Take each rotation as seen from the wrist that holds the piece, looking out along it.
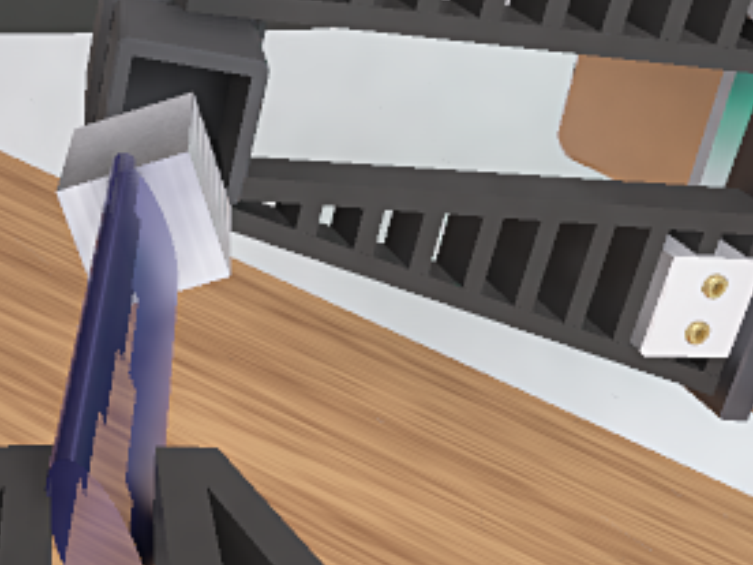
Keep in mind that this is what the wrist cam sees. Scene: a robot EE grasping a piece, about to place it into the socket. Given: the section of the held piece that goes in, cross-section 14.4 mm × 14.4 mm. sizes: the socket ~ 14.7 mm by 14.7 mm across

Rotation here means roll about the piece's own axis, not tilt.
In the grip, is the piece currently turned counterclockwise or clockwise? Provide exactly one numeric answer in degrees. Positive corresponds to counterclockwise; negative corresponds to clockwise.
20

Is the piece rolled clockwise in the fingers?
No
